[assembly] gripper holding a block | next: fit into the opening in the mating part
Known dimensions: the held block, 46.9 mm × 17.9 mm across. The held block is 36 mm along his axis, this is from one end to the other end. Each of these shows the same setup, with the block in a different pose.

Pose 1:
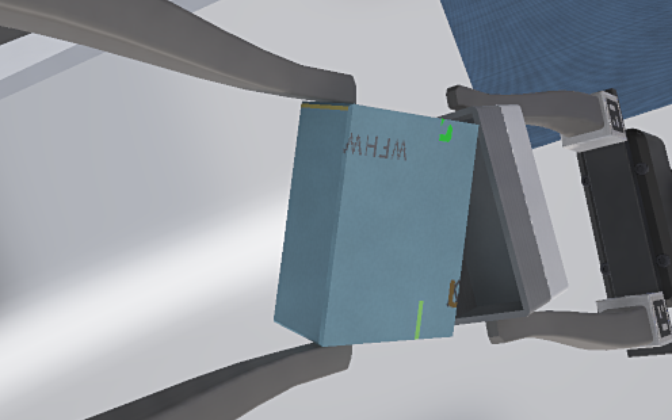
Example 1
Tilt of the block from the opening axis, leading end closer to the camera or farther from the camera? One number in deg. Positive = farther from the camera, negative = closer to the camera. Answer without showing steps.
-13.5

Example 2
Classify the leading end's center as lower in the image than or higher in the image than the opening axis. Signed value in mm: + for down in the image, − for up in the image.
-0.2

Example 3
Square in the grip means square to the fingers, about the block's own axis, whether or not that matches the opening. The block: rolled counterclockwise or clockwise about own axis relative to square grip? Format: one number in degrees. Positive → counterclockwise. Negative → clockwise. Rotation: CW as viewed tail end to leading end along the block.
-5.8
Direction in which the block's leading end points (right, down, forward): [0.79, 0.12, 0.60]
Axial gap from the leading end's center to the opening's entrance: 11.9 mm

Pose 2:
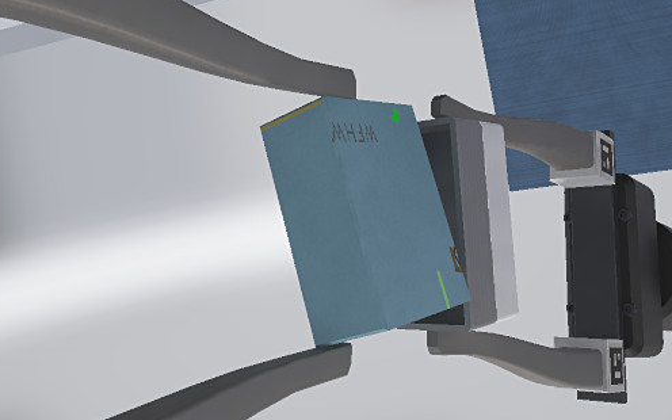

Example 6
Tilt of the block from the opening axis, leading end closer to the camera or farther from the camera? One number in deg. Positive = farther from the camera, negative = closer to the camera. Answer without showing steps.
2.2

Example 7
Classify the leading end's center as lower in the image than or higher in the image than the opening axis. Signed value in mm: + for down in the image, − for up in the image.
-3.5

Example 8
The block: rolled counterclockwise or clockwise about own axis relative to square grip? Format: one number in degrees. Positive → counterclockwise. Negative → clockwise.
18.6
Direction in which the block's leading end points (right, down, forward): [0.57, 0.03, 0.82]
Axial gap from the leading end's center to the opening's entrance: 6.1 mm

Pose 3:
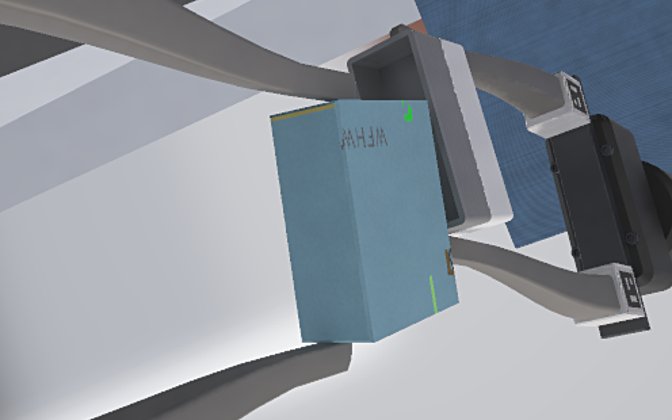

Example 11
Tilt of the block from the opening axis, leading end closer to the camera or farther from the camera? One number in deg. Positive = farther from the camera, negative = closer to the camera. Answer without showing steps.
1.8

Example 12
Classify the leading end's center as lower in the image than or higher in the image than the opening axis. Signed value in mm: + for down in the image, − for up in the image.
16.5

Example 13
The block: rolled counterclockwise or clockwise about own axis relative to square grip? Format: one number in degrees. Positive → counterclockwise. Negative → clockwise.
8.0
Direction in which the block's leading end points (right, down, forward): [0.58, -0.02, 0.82]
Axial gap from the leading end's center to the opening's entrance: 5.4 mm

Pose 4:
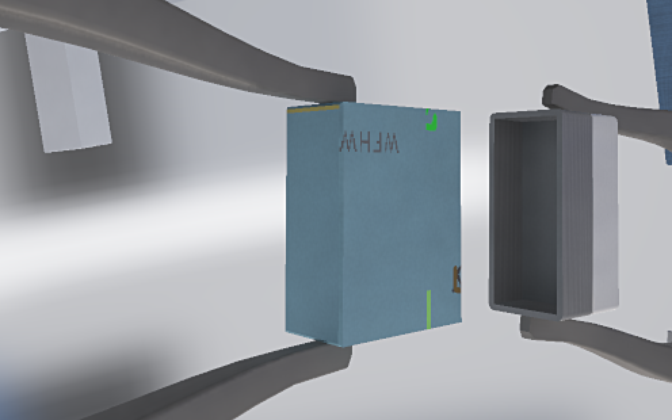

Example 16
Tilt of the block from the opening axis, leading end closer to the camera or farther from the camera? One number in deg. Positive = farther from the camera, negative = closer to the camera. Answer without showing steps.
0.2

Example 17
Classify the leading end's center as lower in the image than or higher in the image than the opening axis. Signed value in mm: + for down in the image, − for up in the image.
-0.3

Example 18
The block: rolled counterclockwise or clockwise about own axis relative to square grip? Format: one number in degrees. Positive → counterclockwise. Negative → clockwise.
0.0
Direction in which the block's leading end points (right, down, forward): [0.74, 0.04, 0.67]
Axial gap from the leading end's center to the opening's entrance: 26.1 mm

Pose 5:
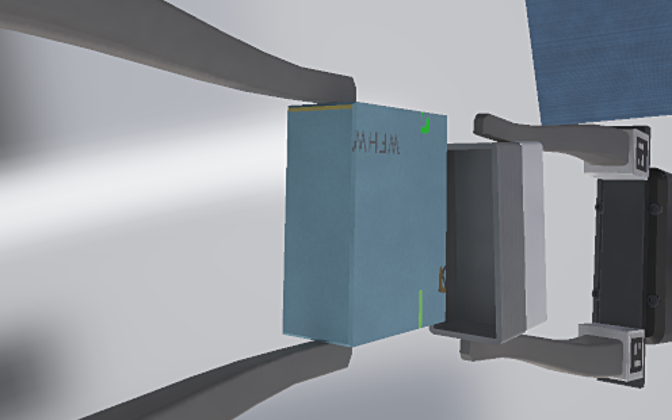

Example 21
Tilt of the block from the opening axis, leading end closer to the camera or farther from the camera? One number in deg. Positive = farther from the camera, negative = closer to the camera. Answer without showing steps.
3.0

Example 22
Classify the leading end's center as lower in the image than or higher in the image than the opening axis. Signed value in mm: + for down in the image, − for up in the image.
-8.4

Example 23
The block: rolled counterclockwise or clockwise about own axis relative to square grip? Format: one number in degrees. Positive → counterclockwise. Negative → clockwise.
0.0
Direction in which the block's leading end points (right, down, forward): [0.60, 0.07, 0.80]
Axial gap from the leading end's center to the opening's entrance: 21.5 mm

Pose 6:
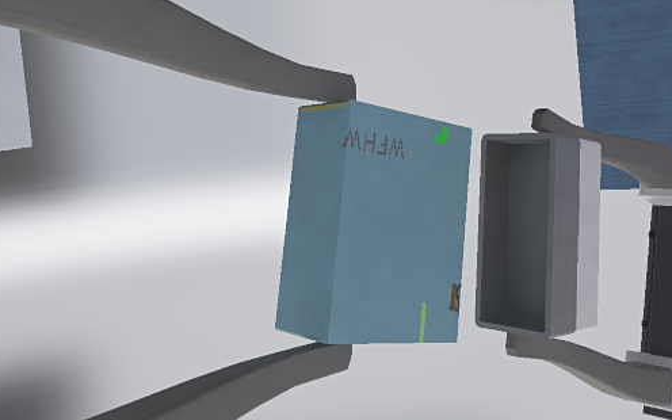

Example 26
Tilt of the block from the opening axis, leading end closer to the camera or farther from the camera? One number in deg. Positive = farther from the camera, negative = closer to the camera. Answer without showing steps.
-8.9

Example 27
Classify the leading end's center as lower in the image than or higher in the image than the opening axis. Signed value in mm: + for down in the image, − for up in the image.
-0.1

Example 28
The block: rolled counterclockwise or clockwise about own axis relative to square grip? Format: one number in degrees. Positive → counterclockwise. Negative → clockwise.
0.8
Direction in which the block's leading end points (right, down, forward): [0.78, 0.17, 0.61]
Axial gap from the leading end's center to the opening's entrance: 28.5 mm

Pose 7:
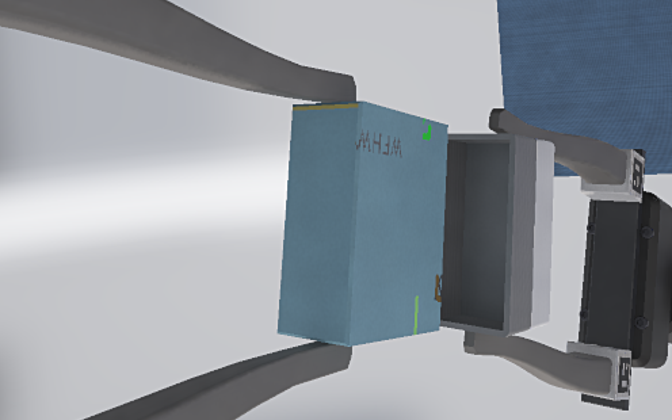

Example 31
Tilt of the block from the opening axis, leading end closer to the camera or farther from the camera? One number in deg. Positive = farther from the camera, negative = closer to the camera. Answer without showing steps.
0.9

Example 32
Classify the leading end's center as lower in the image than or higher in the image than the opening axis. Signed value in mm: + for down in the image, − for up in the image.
-2.2

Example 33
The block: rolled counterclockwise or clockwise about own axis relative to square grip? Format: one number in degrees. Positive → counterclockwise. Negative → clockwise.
0.0
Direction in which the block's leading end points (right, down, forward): [0.58, 0.14, 0.80]
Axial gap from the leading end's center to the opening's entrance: 22.8 mm

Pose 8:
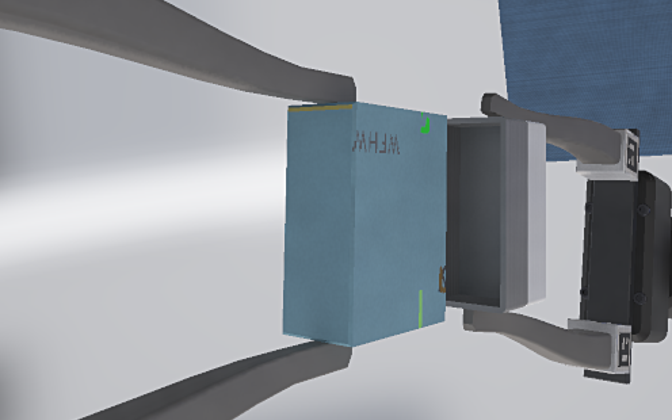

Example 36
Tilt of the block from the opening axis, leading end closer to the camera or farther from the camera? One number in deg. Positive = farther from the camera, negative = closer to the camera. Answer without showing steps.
0.0

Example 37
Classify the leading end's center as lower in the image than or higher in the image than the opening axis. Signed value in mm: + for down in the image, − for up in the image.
0.0

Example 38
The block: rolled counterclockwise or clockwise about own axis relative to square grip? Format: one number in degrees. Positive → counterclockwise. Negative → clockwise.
0.0
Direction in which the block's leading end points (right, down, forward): [0.60, 0.07, 0.80]
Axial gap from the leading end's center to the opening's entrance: 26.9 mm
